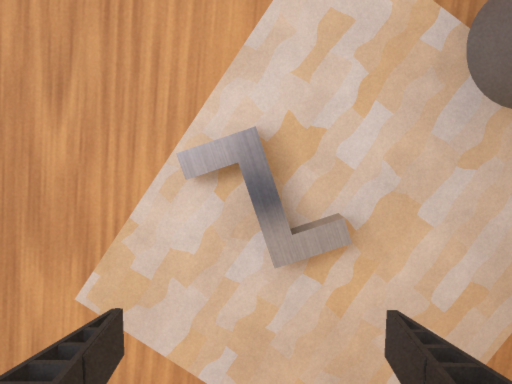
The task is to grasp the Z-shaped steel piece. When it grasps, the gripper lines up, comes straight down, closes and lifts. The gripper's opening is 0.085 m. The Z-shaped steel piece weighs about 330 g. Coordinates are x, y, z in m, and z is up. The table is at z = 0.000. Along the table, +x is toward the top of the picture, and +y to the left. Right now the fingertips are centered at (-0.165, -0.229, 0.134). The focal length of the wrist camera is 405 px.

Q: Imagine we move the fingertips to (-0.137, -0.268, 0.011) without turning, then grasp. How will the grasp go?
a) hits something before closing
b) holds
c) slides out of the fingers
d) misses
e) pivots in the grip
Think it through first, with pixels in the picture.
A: Open fingertips: (249, 193) and (387, 194)
Their height above the table: 0.011 m
Way in: a finger hits the Z-shaped steel piece at (249, 194).
Answer: a

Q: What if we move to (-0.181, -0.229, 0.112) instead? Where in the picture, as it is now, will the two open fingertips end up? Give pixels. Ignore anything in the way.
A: (143, 343) and (366, 345)

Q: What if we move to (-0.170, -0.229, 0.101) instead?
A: (150, 305) and (359, 306)

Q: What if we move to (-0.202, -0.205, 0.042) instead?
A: (135, 315) and (287, 316)

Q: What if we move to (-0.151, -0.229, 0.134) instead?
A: (121, 288) and (387, 290)
